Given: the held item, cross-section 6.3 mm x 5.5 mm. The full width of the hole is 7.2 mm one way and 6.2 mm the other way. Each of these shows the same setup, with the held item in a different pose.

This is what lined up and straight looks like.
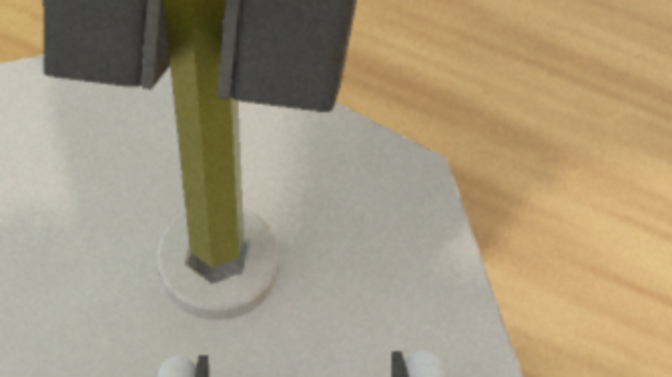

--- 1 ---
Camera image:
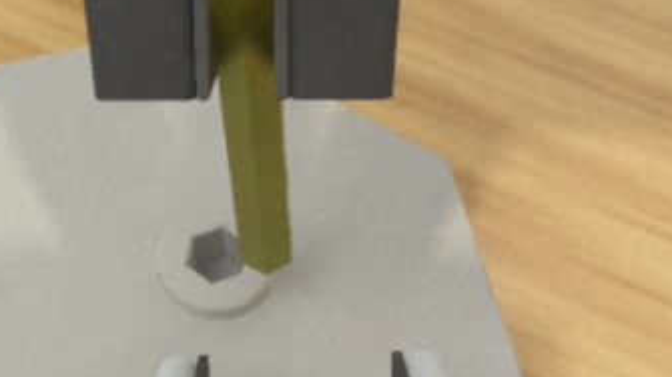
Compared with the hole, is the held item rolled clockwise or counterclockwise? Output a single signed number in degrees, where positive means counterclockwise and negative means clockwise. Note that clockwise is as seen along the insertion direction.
8

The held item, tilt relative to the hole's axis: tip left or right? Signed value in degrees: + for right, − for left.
2

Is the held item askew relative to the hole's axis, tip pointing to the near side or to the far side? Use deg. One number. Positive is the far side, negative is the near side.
0

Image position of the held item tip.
[266, 251]

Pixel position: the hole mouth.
[217, 253]

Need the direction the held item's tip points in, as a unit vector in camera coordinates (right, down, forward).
[0.04, 0.52, 0.85]

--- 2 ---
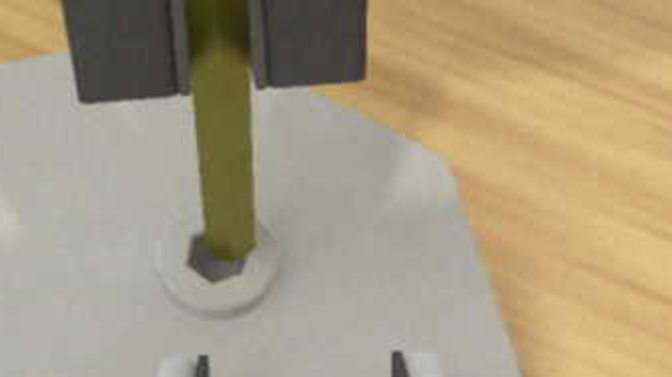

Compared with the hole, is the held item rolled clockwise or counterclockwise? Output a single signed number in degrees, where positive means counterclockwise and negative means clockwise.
14

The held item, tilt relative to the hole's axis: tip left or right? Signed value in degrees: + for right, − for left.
0

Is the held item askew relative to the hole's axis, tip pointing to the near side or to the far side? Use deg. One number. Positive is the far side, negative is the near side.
0

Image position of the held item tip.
[229, 239]

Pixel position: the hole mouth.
[217, 253]

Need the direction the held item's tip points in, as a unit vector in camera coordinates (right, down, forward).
[0.00, 0.52, 0.86]

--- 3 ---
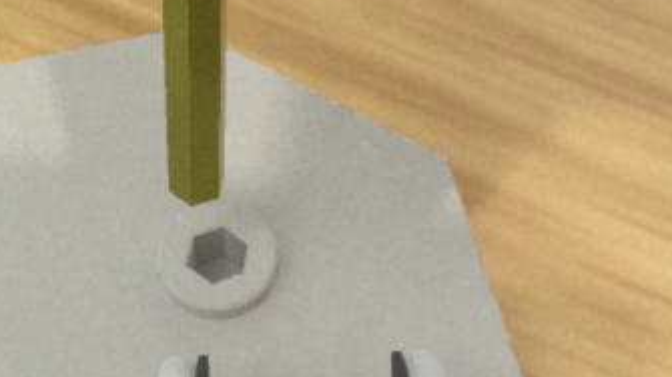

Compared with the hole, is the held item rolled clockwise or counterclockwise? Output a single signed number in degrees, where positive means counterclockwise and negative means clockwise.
0

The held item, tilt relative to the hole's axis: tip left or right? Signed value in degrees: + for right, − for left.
-3

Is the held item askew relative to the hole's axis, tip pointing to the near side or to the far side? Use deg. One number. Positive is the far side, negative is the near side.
-6

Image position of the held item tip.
[196, 185]

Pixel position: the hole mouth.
[217, 253]

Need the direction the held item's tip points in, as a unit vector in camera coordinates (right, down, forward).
[-0.03, 0.61, 0.79]

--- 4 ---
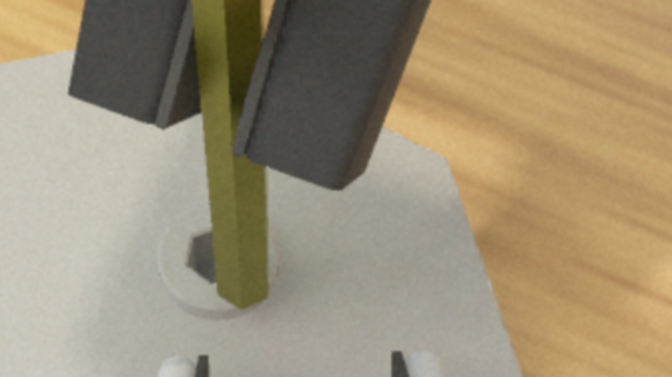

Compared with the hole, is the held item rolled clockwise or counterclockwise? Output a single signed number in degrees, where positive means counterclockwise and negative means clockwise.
6

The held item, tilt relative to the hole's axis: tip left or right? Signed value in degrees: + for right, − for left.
0

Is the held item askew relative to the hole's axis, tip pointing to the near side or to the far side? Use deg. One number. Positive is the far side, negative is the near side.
0

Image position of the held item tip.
[243, 285]

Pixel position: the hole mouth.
[217, 253]

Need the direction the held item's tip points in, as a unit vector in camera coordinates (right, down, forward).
[0.01, 0.51, 0.86]

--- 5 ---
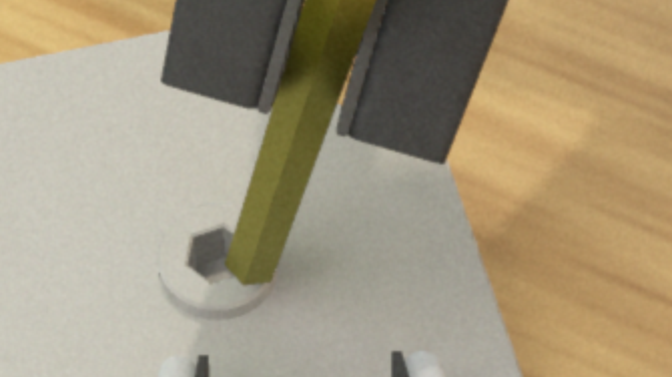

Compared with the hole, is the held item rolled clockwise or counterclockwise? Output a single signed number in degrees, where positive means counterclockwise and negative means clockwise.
-9

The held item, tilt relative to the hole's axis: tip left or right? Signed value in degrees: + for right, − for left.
-9

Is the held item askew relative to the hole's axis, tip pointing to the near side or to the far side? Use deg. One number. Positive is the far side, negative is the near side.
1

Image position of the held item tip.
[251, 263]

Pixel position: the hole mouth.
[217, 253]

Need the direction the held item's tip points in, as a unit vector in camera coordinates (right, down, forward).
[-0.16, 0.50, 0.85]

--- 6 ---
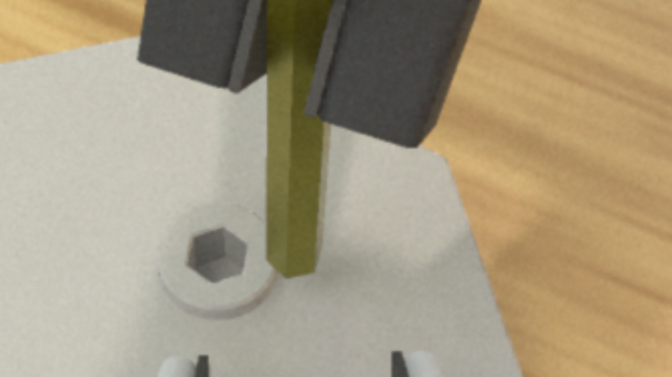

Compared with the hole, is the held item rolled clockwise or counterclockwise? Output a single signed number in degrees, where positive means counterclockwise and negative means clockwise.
-7

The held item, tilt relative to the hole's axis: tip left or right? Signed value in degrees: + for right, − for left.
-1

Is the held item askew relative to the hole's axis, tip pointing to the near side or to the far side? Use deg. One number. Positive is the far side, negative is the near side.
0

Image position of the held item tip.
[293, 255]

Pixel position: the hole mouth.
[217, 253]

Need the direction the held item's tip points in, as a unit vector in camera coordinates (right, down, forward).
[-0.01, 0.52, 0.86]

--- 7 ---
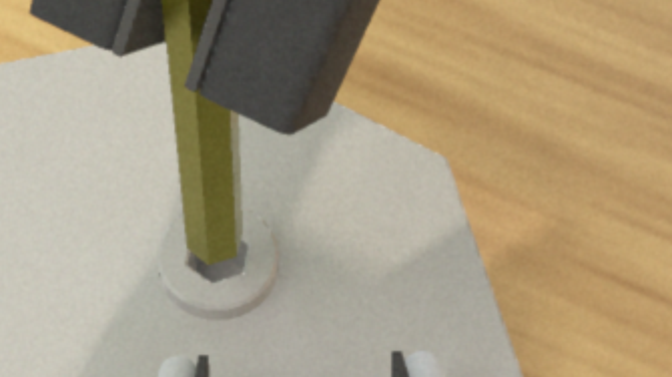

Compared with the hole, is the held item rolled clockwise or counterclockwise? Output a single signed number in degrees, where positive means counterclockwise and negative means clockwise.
-2

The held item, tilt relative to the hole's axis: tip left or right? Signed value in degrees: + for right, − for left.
0

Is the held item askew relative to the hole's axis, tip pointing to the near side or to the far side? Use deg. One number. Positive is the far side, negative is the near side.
-1

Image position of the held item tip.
[214, 241]

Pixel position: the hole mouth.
[217, 253]

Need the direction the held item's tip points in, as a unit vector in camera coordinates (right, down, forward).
[0.00, 0.53, 0.85]
